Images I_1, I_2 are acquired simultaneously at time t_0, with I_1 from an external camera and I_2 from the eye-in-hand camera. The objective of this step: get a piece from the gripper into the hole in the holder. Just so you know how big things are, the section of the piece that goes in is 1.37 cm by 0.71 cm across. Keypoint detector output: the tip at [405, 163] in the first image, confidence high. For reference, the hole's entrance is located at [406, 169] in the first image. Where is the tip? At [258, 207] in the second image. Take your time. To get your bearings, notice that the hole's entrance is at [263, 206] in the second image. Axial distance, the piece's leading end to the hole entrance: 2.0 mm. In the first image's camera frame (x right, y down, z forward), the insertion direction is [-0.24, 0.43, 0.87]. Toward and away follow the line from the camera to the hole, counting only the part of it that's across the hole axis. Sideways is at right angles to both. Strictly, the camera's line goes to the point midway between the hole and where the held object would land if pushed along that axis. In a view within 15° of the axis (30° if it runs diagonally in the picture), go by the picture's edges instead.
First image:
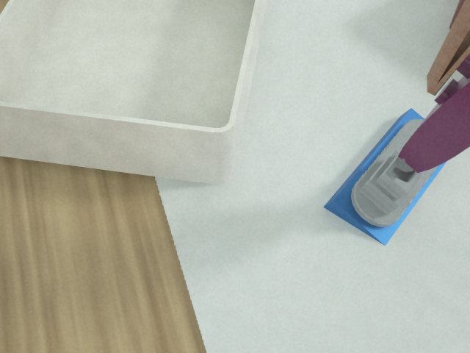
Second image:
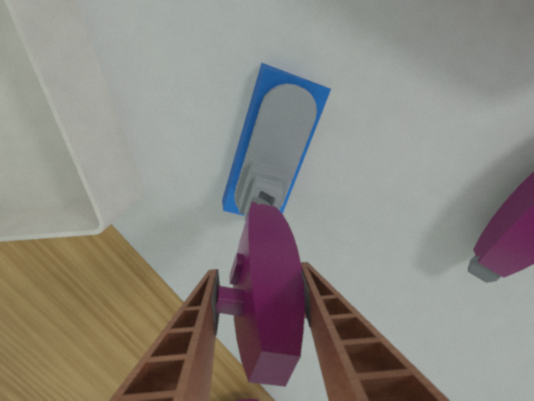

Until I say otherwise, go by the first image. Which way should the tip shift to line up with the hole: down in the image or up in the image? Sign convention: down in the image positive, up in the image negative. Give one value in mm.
2

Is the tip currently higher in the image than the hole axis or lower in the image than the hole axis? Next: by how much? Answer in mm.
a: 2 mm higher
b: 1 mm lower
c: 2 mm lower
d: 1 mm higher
a

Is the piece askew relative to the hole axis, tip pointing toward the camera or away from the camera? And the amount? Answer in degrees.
Toward, 1 degree
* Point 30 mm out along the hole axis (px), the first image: [446, 134]
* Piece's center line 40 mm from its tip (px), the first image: [463, 113]
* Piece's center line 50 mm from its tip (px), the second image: [266, 289]
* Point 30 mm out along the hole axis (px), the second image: [266, 250]
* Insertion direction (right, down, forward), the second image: [-0.05, -0.53, 0.85]
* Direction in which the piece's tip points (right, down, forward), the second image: [-0.07, -0.51, 0.85]
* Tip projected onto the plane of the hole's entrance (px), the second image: [258, 205]
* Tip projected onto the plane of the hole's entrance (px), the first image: [403, 165]
